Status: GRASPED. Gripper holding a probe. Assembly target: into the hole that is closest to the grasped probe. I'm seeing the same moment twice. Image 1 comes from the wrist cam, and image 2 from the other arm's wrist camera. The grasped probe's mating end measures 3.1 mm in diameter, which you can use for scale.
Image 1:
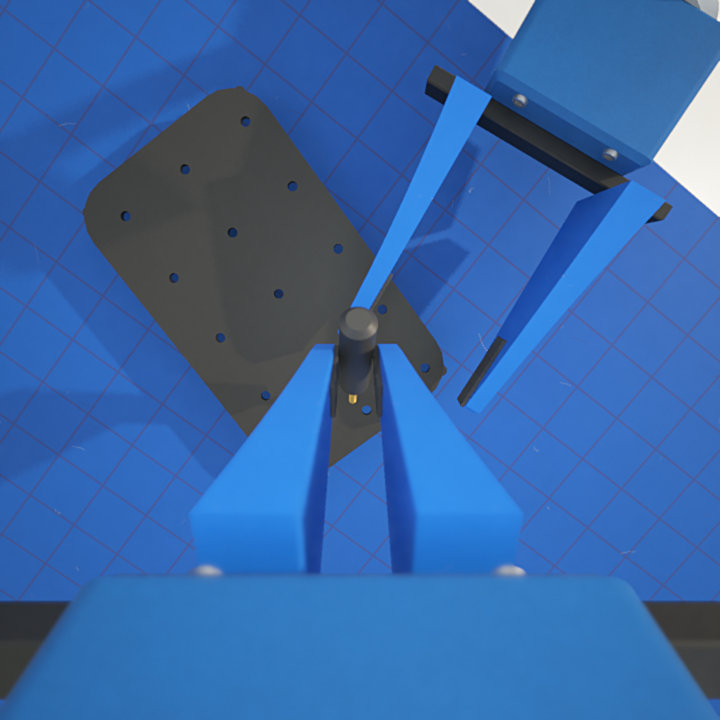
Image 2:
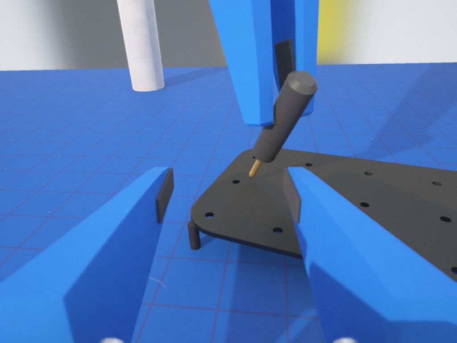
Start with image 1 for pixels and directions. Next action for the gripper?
Tilt the probe's rear end 33.5 degrees toward the bottom of the picture, pivoting on its tip. Shift the probe 6.3 mm to the right and 3.4 mm toward the bottom of the picture. Then guide it straight in.
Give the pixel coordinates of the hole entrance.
(366, 410)
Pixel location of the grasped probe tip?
(352, 403)
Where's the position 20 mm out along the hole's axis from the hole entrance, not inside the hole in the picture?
(368, 423)
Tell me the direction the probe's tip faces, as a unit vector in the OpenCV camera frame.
[-0.03, 0.46, 0.89]
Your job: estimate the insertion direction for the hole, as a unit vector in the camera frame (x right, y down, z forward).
[-0.01, -0.11, 0.99]
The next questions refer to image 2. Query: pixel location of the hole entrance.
(236, 181)
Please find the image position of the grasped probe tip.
(249, 179)
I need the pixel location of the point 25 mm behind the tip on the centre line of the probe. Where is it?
(264, 152)
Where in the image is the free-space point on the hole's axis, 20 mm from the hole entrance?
(234, 147)
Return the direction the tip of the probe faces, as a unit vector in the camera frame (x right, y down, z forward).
[-0.22, 0.51, 0.83]
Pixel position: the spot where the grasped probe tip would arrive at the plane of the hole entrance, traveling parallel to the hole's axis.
(249, 181)
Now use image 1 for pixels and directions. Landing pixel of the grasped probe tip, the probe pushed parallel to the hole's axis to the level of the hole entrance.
(352, 402)
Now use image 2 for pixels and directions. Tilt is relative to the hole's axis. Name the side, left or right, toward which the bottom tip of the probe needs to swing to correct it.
right
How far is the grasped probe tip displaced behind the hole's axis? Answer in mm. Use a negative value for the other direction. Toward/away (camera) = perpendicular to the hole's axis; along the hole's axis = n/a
0.4
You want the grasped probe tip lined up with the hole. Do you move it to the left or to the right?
left
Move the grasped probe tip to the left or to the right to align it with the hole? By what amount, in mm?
7.2 mm left
